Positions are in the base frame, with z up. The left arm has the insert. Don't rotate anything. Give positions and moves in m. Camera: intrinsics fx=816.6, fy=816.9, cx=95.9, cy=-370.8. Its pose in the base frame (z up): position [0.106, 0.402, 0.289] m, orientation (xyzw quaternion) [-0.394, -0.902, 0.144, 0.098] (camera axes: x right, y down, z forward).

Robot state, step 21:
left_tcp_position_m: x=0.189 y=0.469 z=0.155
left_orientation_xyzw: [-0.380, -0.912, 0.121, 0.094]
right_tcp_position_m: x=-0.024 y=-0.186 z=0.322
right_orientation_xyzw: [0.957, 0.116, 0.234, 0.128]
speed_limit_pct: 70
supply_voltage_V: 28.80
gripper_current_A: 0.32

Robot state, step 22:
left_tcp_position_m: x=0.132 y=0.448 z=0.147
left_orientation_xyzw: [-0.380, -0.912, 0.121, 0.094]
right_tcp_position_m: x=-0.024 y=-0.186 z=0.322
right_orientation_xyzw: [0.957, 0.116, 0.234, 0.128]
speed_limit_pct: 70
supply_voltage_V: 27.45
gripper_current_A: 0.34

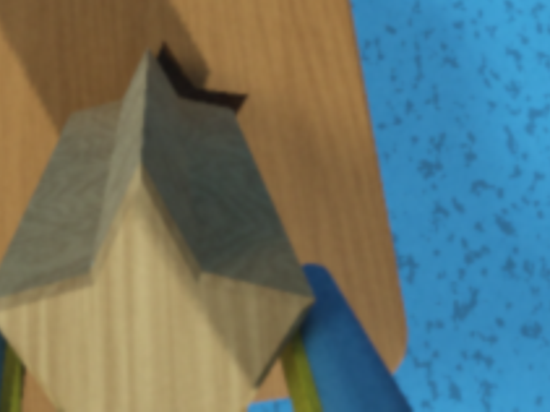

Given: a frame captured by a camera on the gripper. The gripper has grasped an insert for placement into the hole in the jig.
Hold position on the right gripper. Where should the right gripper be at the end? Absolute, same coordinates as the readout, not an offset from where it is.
x=-0.024 y=-0.186 z=0.322

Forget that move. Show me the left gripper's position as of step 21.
x=0.189 y=0.469 z=0.155
